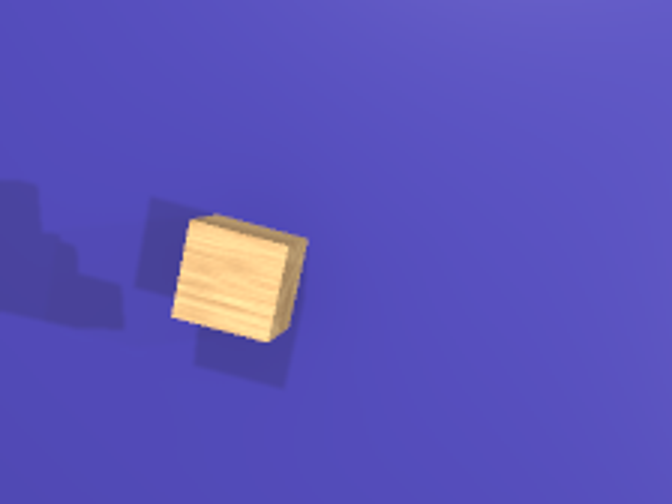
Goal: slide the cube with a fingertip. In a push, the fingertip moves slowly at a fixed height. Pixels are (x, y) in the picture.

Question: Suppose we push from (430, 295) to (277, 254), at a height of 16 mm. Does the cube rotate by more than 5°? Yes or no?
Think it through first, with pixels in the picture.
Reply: In the picture, it goes mostly left.
The center of mass is at (242, 276). Projected to the push's height, it's at (236, 279).
The push's line passes above the center of mass.
Pushing left, above the center of mass, turns it counterclockwise.
Answer: Yes
